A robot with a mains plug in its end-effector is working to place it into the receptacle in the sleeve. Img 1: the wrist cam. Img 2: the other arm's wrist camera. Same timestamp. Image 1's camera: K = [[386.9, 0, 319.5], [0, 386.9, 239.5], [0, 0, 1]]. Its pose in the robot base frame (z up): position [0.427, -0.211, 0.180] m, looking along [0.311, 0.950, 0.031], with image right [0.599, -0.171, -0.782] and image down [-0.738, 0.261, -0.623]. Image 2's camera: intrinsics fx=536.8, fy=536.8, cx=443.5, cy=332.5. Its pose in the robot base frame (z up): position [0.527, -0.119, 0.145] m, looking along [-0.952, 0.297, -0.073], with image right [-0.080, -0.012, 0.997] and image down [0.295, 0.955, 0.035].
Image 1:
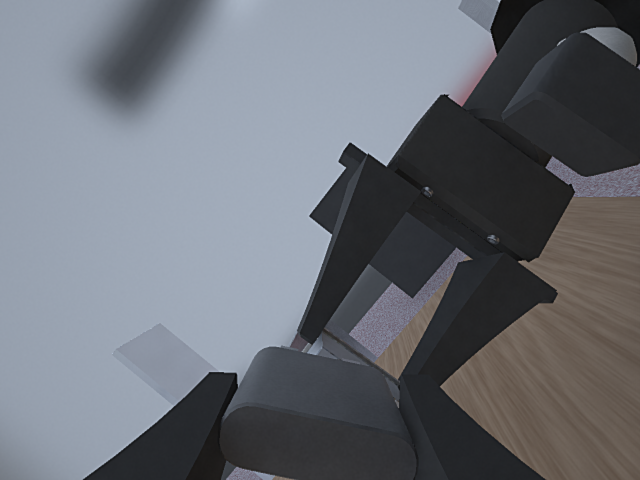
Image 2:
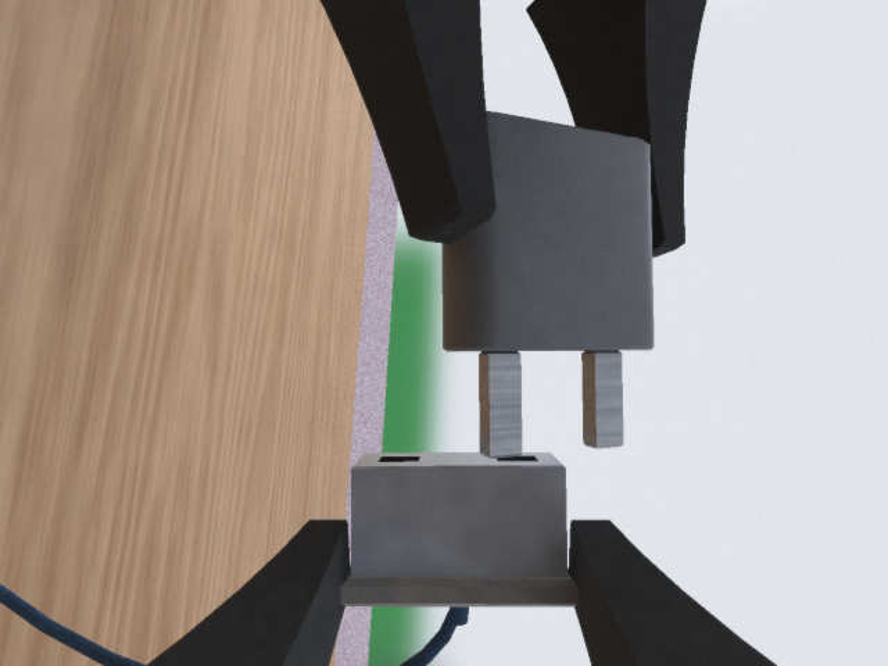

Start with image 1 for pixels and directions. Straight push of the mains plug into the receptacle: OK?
Not yet. Turn the mains plug 23.7° clockwise, as seen from its tail end. Shift the mains plug 11.0 mm right and 14.0 mm to the far side. Then slide it straight in.
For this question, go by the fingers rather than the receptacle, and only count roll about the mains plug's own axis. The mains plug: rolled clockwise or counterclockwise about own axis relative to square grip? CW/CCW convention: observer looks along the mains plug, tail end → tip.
Clockwise
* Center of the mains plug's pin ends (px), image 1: (319, 358)
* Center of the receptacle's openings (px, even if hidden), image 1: (353, 391)
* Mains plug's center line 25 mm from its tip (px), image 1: (318, 387)
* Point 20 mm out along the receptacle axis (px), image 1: (359, 419)
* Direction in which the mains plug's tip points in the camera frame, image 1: [0.00, -0.03, 1.00]
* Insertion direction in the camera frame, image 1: [0.00, -0.03, 1.00]
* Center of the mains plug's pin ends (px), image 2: (554, 451)
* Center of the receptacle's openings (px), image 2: (457, 458)
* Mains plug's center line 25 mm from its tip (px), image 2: (552, 314)
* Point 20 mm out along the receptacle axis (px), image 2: (457, 352)
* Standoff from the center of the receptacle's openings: 1.9 mm
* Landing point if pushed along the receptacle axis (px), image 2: (554, 461)
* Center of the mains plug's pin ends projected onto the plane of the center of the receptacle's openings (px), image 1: (319, 356)
